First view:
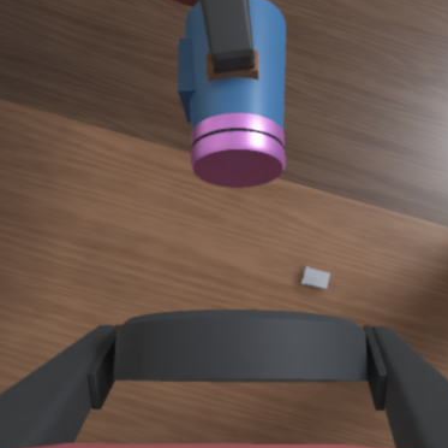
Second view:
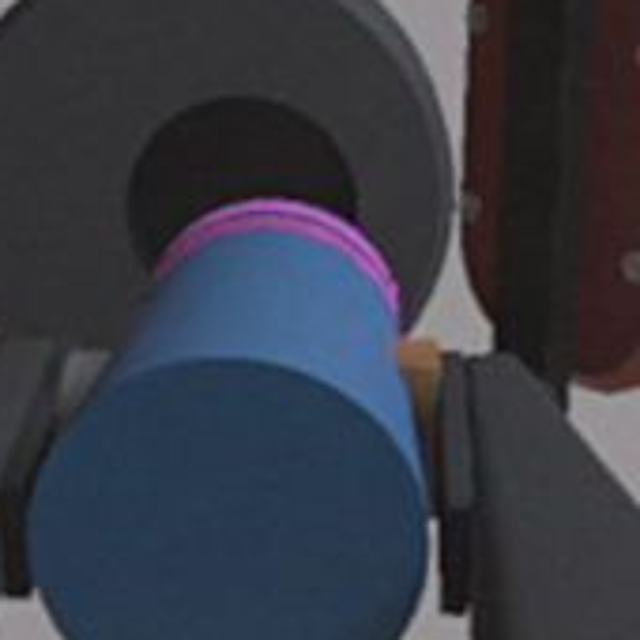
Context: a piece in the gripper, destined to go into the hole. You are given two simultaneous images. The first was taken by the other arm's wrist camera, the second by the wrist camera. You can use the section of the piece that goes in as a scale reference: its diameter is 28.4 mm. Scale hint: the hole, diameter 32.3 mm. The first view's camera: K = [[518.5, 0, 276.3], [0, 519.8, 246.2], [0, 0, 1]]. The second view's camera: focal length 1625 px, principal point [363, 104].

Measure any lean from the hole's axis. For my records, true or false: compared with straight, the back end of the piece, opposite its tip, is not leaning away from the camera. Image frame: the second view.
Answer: False
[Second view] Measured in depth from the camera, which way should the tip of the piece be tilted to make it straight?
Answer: Away from the camera
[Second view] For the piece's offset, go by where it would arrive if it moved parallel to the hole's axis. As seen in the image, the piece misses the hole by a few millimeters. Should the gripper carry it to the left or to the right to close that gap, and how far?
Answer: To the left, 6 mm
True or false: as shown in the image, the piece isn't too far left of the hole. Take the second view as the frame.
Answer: True
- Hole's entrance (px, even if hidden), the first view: [237, 323]
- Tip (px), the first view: [238, 170]
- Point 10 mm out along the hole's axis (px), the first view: [238, 289]
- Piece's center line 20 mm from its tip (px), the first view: [237, 111]
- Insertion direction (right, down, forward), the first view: [0.00, 0.96, -0.26]
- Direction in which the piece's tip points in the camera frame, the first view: [0.04, 0.96, -0.29]
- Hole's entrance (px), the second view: [242, 209]
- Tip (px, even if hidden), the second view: [272, 319]
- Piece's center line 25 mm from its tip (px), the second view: [254, 414]
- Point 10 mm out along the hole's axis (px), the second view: [237, 229]
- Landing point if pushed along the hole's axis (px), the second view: [288, 212]
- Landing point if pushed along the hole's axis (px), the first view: [234, 320]
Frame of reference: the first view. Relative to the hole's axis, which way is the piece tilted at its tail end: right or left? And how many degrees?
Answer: 2° left
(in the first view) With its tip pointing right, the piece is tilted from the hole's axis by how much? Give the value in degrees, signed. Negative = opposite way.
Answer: 2
